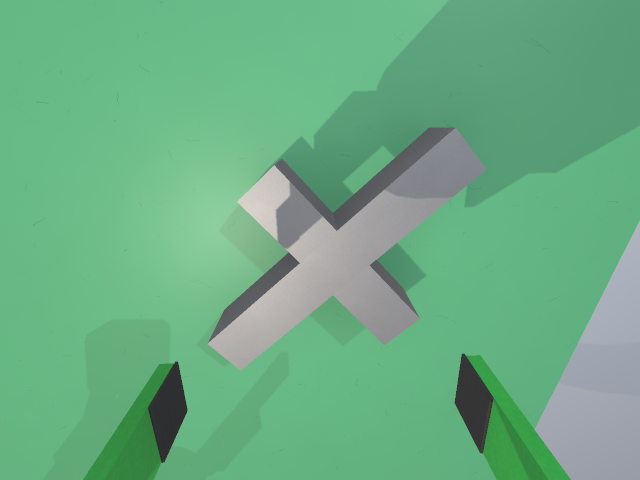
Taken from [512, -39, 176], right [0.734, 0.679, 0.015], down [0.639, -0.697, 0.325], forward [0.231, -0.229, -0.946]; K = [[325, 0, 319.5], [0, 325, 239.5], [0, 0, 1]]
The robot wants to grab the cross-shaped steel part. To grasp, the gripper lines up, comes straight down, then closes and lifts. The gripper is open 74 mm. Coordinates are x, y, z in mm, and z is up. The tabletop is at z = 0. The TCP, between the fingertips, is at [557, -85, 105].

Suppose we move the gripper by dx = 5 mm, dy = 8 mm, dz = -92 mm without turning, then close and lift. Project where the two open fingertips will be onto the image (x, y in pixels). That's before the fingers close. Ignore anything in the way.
[265, 253] and [403, 250]

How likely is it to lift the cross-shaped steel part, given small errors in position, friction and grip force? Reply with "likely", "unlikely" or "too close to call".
likely

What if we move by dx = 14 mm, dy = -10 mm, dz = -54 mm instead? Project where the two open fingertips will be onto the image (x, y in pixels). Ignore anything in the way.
[241, 325] and [408, 321]

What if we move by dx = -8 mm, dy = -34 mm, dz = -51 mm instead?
[168, 334] and [337, 329]

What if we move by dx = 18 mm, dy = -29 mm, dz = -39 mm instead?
[214, 379] and [392, 374]

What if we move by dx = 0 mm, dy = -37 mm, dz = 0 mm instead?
[110, 460] and [361, 453]

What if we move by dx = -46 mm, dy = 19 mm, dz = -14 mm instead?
[100, 212] and [382, 205]
